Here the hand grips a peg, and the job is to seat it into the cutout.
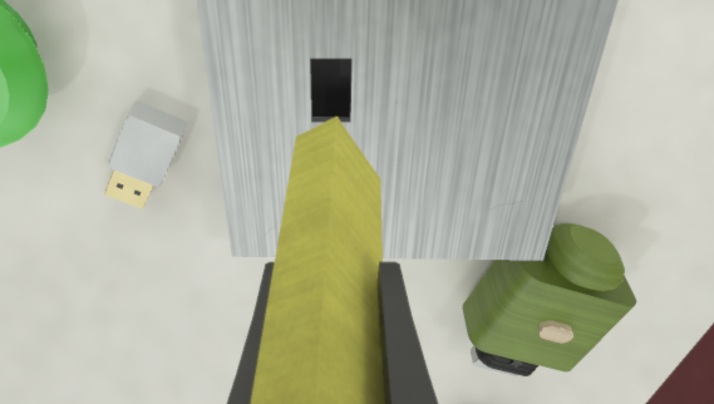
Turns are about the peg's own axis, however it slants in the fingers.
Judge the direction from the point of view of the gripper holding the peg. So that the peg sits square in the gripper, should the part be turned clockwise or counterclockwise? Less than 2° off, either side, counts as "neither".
clockwise

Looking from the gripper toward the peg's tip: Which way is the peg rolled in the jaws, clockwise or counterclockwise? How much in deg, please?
31° counterclockwise

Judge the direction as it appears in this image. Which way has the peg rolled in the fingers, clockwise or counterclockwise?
counterclockwise

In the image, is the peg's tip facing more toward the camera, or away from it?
away

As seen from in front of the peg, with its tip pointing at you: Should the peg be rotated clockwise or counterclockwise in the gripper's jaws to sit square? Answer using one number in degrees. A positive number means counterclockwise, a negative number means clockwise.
31
